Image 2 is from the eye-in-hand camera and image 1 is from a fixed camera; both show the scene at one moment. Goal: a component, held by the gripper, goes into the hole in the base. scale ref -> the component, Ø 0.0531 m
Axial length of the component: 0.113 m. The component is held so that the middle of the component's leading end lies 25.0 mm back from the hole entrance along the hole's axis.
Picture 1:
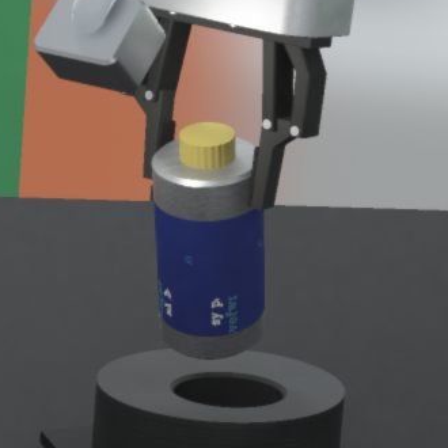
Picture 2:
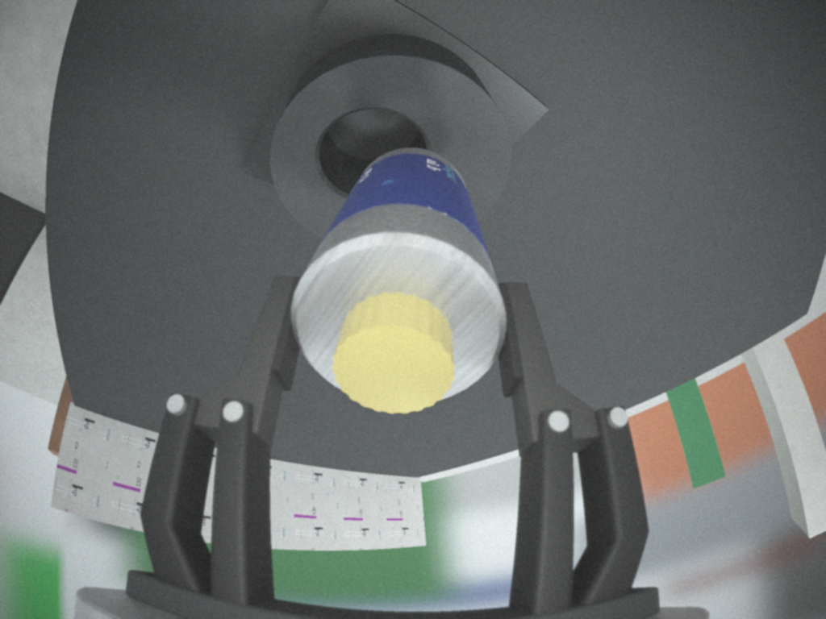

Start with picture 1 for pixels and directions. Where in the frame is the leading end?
(213, 330)

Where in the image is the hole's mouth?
(228, 388)

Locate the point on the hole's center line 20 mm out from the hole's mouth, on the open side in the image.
(232, 350)

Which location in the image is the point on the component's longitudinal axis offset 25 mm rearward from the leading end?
(211, 289)

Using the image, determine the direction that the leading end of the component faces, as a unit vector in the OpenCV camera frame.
[-0.04, 0.89, 0.45]

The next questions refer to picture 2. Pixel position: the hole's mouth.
(373, 159)

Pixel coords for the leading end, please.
(411, 201)

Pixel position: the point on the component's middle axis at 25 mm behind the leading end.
(409, 220)

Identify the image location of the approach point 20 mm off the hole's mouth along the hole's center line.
(372, 182)

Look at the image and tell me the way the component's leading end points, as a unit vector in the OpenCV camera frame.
[0.03, -0.57, 0.82]

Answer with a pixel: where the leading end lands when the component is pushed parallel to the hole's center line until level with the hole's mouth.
(408, 172)

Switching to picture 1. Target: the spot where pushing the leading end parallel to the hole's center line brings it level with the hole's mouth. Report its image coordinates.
(209, 377)

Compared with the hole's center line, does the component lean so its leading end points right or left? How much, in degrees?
Right, 5.2°

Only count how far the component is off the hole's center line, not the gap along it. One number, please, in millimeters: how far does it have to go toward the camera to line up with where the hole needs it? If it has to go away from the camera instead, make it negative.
+16.8 mm

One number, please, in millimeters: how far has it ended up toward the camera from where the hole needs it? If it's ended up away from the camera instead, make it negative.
-16.8 mm

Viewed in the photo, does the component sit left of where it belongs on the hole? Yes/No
Yes

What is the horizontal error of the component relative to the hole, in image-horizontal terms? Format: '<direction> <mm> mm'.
left 10.4 mm

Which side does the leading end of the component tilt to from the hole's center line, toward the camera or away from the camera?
Away

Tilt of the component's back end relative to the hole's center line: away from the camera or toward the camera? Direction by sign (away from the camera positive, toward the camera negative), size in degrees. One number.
-20.7

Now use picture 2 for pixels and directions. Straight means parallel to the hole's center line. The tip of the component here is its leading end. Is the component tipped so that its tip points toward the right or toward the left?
Its tip points toward the right.
